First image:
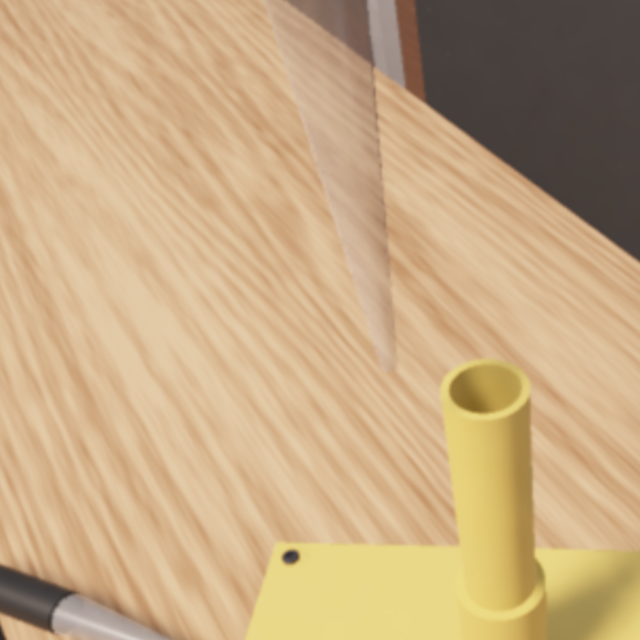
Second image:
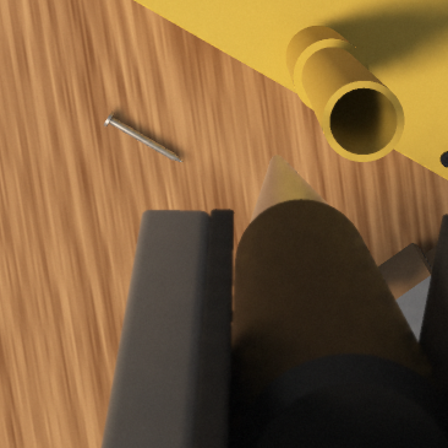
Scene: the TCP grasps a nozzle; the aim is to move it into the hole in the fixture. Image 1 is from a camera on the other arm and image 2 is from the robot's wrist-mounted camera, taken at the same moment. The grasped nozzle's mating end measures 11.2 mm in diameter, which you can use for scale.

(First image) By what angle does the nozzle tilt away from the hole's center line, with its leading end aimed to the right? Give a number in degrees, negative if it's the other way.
1
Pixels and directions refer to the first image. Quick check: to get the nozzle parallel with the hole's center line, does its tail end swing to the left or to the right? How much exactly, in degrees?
1° right
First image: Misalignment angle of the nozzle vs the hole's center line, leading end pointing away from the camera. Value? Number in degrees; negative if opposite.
-4
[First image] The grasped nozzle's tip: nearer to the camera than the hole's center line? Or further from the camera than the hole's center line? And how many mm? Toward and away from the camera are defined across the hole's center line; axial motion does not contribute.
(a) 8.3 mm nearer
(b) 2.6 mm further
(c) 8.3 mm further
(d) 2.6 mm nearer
a
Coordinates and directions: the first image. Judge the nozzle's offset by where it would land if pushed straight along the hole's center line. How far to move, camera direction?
8.3 mm away from the camera.
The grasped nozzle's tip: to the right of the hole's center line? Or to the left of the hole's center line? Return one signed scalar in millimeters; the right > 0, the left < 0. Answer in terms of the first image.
-13.7
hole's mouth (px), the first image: [485, 388]
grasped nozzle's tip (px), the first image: [389, 366]
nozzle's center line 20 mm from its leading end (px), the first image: [365, 241]
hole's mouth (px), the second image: [363, 121]
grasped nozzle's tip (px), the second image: [277, 162]
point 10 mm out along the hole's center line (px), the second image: [372, 134]
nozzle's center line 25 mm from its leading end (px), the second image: [285, 196]
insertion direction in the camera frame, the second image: [0.00, -0.09, 1.00]
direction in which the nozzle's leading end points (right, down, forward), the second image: [-0.01, -0.01, 1.00]
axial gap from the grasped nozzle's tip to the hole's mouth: 14.0 mm
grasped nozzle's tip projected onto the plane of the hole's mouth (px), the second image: [274, 141]
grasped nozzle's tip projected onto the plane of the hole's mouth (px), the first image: [402, 435]
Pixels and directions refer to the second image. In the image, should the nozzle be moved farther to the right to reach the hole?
Yes
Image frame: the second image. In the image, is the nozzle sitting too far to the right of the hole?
No
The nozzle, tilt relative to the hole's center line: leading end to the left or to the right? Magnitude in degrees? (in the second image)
0°
